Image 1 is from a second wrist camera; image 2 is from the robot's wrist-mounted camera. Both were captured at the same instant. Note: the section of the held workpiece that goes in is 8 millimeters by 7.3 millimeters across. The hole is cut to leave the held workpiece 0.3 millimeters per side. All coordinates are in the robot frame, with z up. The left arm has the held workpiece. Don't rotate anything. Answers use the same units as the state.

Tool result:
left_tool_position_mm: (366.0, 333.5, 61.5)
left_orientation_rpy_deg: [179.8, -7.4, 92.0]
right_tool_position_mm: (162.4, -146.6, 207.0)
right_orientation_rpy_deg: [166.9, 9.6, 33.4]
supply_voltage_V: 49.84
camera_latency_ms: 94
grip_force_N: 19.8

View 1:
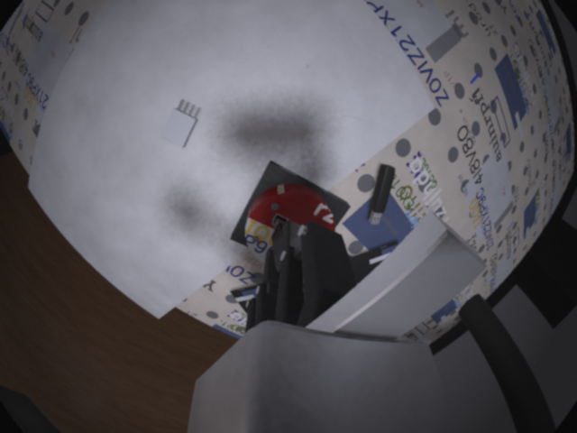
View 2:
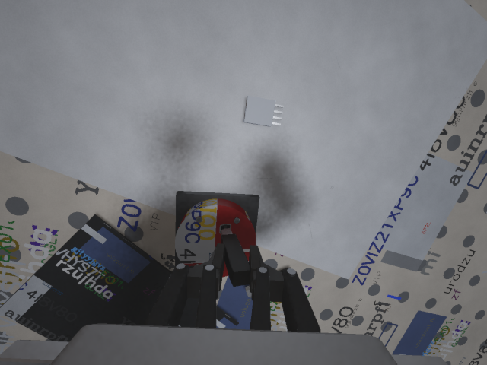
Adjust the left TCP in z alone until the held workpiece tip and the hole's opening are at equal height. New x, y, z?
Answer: (366.0, 333.5, 55.7)
